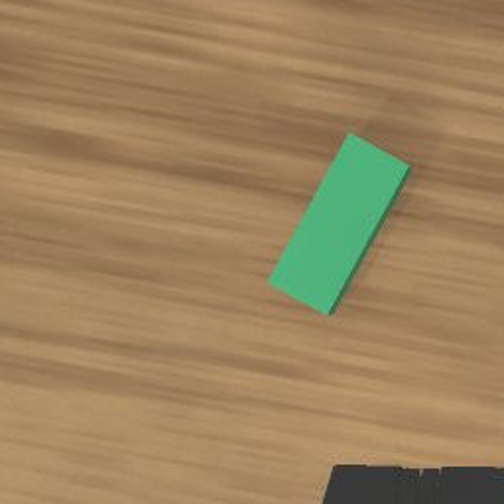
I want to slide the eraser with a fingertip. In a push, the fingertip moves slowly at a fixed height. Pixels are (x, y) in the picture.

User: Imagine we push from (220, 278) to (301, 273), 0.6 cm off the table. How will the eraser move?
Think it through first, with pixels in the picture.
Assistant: In the picture, it goes mostly right.
The center of mass is at (341, 225).
The push's line passes below the center of mass.
Pushing right, below the center of mass, turns it counterclockwise.
Answer: It slides, and turns counterclockwise by about 30° (seen from above).
